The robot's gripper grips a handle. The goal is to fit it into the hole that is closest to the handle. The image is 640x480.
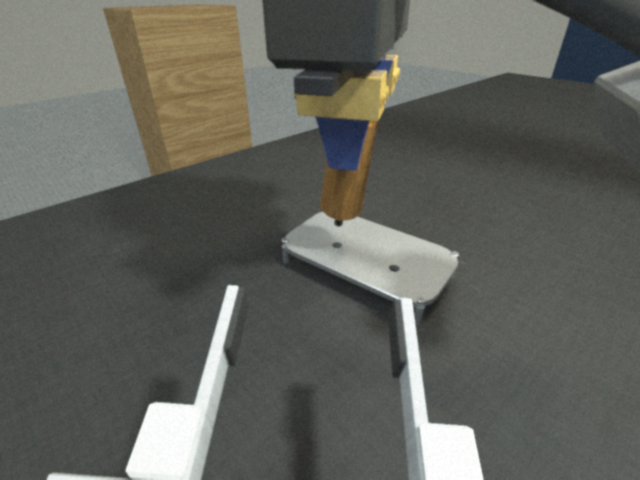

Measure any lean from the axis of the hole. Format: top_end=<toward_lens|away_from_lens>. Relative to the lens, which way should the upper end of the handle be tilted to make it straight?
top_end=away_from_lens

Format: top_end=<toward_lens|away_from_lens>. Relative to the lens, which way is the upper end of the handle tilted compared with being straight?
top_end=toward_lens

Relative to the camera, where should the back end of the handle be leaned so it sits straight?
Away from the camera

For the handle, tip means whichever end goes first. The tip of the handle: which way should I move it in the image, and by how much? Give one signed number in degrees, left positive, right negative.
-6°

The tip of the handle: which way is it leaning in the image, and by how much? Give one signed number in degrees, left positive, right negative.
6°

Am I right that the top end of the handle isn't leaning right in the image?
No
